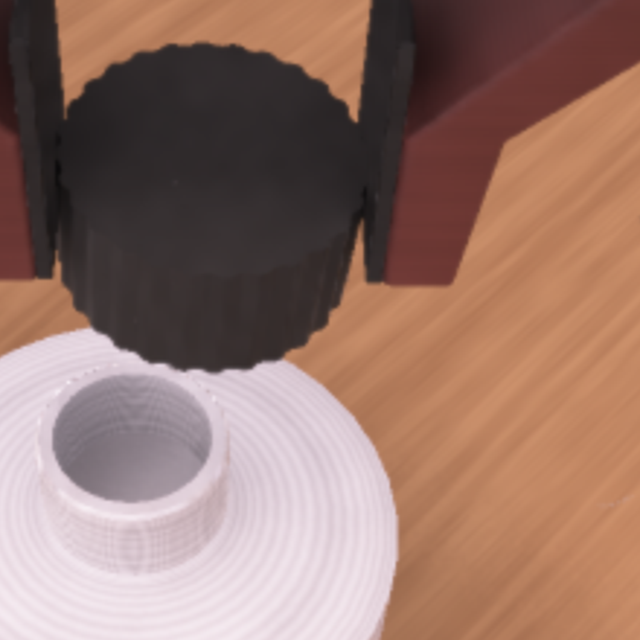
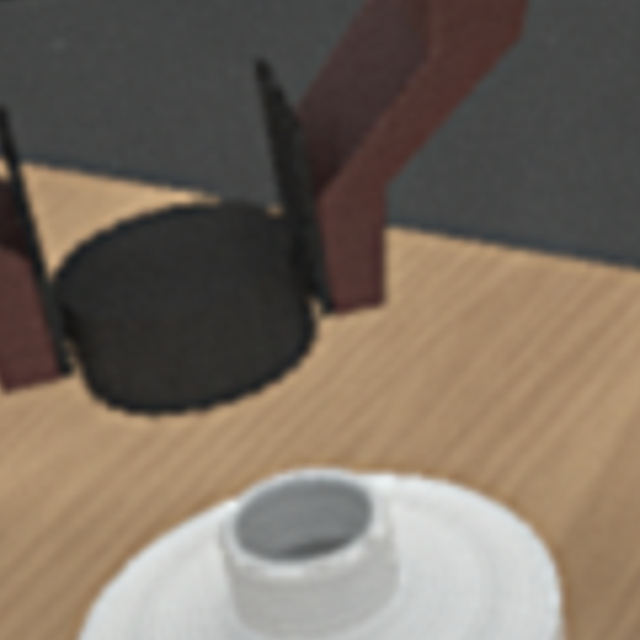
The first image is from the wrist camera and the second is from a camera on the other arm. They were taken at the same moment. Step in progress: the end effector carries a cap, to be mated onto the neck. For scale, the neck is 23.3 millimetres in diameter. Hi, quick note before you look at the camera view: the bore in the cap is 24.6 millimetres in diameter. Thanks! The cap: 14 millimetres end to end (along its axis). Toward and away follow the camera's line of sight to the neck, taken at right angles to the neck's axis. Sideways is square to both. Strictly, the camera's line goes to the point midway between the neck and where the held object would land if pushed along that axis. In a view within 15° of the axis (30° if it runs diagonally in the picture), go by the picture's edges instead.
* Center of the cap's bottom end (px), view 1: (203, 255)
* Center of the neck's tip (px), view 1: (132, 436)
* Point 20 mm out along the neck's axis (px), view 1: (125, 324)
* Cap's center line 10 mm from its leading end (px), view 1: (210, 185)
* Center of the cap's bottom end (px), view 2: (202, 351)
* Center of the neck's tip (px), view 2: (303, 518)
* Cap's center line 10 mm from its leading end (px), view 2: (182, 285)
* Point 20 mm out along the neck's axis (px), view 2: (280, 401)
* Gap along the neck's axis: 30.6 mm
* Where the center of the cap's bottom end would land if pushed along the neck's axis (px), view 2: (243, 534)
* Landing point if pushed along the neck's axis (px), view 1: (201, 437)

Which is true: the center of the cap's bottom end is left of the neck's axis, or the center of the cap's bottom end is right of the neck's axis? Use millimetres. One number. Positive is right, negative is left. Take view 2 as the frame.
-8.2

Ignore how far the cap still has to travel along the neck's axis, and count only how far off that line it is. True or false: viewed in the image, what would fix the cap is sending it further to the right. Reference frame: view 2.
True

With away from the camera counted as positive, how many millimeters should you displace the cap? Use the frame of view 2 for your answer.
0.7 mm

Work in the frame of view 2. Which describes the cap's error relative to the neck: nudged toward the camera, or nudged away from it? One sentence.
It's nudged toward the camera.

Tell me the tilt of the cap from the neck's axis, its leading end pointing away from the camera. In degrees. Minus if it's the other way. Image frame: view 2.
-2

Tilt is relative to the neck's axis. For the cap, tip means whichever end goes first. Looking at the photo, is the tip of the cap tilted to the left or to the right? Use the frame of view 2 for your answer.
To the right.

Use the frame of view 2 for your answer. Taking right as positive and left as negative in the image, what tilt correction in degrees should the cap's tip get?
-4°

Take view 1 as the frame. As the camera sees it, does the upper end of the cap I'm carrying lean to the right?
Yes

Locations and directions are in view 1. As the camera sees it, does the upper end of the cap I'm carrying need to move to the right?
No
